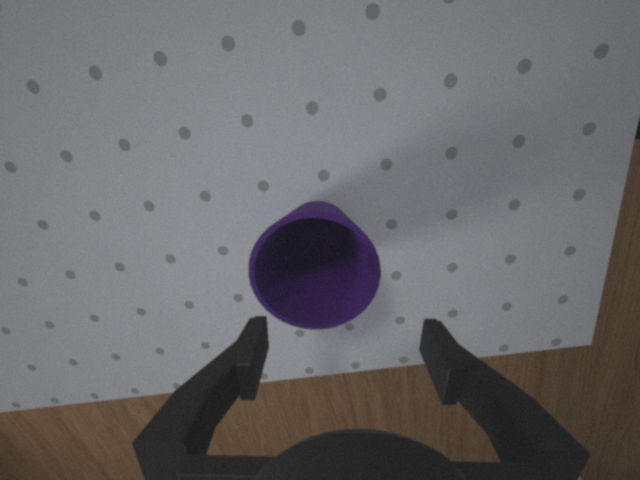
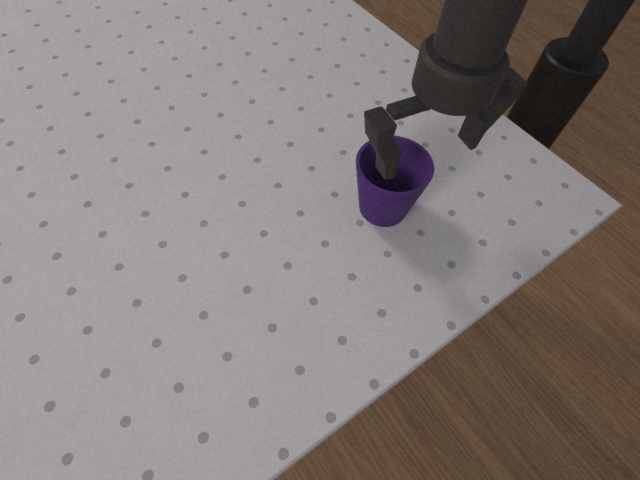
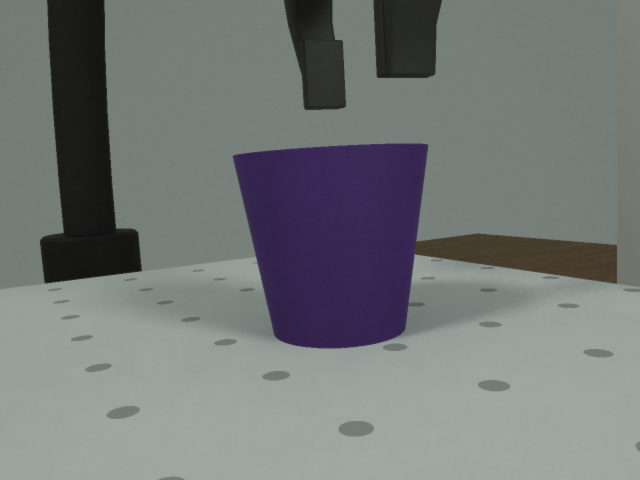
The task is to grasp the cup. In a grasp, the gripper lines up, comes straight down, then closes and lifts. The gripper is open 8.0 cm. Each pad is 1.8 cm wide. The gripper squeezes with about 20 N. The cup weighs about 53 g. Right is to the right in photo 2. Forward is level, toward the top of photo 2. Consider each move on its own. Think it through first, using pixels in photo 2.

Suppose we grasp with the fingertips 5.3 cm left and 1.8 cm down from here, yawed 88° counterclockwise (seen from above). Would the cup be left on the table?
Open fingertips: [348, 139] and [386, 199]
Their height above the table: 7.9 cm
Way in: clear.
Between the pads: nothing. They close 0.7 cm short of it.
Answer: Yes

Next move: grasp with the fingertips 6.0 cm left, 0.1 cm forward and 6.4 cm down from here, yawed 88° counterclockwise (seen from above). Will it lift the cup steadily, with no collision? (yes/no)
Open fingertips: [338, 169] and [372, 226]
Their height above the table: 3.3 cm
Way in: clear.
The fingers overlap it by 3.9 cm from their tips.
They meet a corner or a slope.
That's too steep for friction to hold.
Answer: no

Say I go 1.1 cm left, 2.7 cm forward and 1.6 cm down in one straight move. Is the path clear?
Path of the gripper's tip: [427, 155] to [408, 146]
Height above the table: 9.6 cm to 8.1 cm
Nothing is in the way.
Answer: Yes
